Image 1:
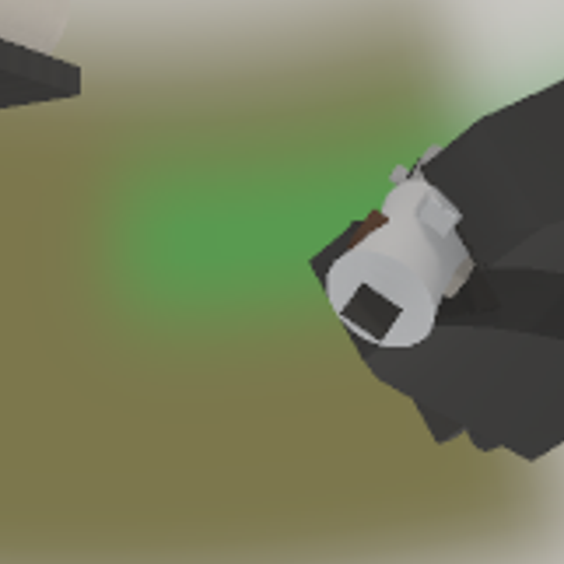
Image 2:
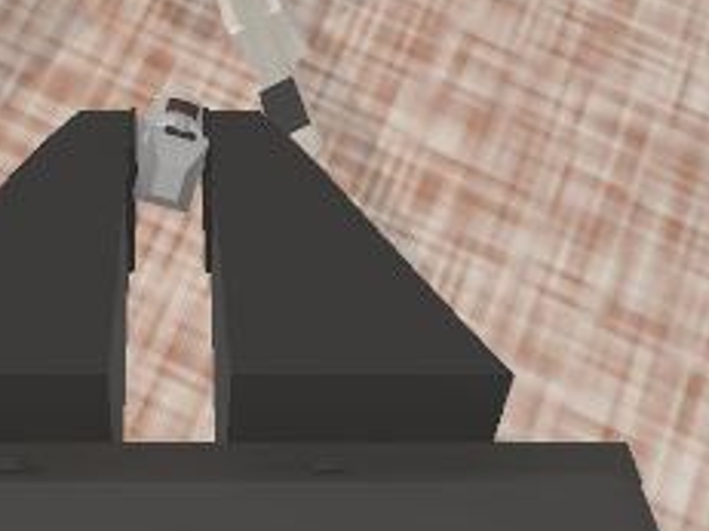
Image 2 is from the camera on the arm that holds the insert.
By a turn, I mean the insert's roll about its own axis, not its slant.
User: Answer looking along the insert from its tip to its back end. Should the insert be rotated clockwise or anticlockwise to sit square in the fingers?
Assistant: Clockwise
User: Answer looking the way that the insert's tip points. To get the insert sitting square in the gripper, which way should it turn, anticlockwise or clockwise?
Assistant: Anticlockwise
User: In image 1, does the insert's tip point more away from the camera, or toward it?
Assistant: Toward
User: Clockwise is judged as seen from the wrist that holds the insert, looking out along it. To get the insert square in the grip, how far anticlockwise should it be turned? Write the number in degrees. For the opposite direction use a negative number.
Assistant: 15
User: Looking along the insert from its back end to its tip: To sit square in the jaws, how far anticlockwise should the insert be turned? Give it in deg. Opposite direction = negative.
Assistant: 15
